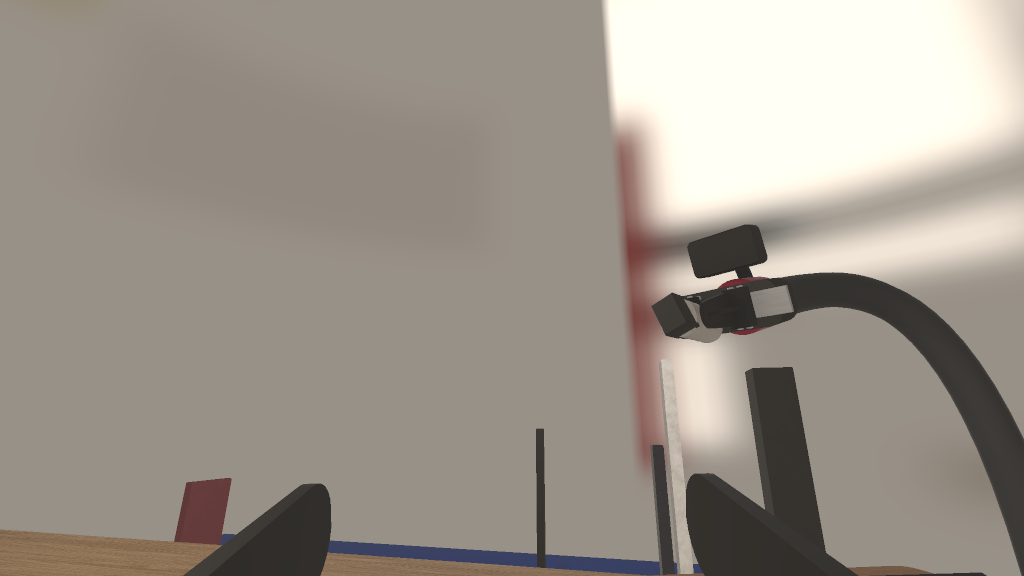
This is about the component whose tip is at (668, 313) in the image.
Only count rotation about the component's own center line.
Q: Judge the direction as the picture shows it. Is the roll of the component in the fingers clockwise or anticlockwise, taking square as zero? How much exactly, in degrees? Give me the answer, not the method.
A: 21 degrees anticlockwise
